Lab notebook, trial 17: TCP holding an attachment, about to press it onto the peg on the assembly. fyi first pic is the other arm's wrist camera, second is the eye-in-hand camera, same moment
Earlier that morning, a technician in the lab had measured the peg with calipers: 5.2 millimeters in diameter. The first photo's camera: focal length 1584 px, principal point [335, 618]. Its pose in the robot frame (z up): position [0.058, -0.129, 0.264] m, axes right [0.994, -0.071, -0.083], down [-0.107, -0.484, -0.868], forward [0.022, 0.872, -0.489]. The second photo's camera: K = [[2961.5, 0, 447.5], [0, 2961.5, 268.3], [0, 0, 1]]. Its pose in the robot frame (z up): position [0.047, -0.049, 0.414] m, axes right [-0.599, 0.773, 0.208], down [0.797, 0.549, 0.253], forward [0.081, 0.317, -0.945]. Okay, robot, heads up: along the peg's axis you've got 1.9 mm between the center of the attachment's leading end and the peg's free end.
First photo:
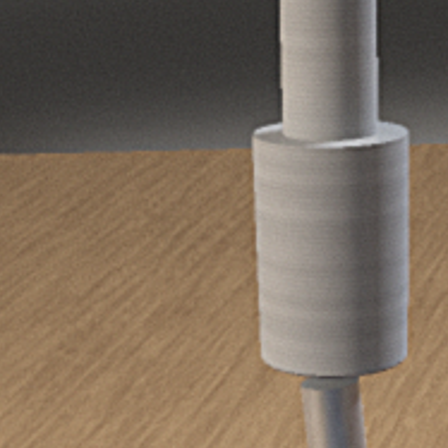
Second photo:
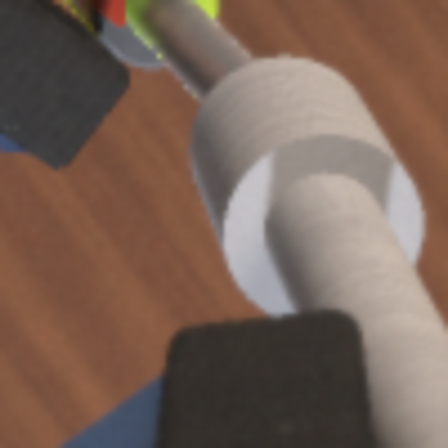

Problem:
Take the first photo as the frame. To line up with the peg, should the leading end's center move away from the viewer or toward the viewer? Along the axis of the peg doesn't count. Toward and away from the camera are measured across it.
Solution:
Toward
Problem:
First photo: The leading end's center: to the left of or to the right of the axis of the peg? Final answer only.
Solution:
Right
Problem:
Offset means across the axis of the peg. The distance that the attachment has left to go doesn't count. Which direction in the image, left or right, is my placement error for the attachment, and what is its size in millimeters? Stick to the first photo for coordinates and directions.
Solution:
Right, 0.6 mm
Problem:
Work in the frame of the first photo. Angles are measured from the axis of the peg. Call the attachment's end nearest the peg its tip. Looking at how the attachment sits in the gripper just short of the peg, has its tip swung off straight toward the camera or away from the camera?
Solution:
Its tip has swung 3° away from the camera.
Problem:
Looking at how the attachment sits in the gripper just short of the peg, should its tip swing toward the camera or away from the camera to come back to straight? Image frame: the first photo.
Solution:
Its tip should swing 3° toward the camera.
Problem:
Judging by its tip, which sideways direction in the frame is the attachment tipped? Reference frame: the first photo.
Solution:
Left
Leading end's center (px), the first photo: [334, 356]
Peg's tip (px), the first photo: [329, 381]
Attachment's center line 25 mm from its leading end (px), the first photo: [328, 54]
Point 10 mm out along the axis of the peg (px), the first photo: [316, 266]
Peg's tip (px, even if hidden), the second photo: [269, 122]
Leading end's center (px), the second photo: [280, 145]
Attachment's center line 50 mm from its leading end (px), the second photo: [416, 416]
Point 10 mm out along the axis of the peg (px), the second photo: [305, 160]
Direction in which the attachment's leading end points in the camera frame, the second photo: [-0.20, -0.33, 0.92]
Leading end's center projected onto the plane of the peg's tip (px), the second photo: [273, 137]
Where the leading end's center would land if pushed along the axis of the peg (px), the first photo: [336, 377]
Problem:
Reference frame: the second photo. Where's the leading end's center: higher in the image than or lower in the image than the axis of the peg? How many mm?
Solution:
Lower, 1.1 mm
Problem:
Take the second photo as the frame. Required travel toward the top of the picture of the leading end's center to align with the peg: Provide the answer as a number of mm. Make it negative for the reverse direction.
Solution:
1.1
